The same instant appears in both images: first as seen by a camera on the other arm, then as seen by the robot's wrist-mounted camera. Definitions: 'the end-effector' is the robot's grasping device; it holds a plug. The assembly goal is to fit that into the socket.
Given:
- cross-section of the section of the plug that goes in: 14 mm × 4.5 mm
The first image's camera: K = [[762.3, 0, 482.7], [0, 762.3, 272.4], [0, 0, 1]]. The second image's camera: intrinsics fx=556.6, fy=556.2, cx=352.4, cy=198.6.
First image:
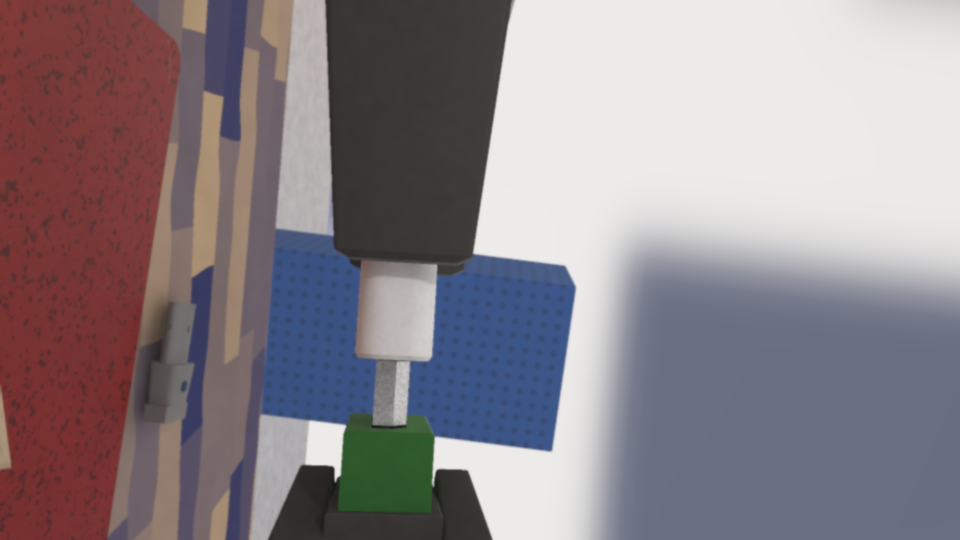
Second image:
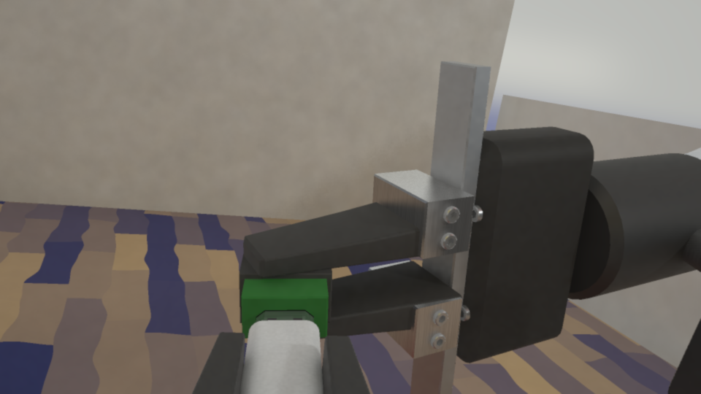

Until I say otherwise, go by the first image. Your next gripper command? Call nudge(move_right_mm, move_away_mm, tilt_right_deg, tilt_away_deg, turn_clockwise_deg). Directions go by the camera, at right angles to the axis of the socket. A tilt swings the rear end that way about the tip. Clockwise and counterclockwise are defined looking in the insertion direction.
nudge(0.0, 0.0, 0, 0, 0)
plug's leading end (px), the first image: (389, 421)
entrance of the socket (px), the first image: (389, 422)
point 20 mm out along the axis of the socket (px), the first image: (397, 282)
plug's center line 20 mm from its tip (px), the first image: (397, 280)
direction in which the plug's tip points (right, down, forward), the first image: [-0.05, 1.00, -0.08]
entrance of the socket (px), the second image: (285, 318)
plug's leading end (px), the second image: (285, 318)
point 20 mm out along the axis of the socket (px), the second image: (283, 366)
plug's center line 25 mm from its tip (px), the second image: (282, 381)
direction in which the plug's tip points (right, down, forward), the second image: [-0.09, -0.31, 0.94]
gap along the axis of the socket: 0.2 mm
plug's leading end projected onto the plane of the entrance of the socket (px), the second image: (285, 318)
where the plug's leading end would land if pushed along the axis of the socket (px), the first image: (388, 422)
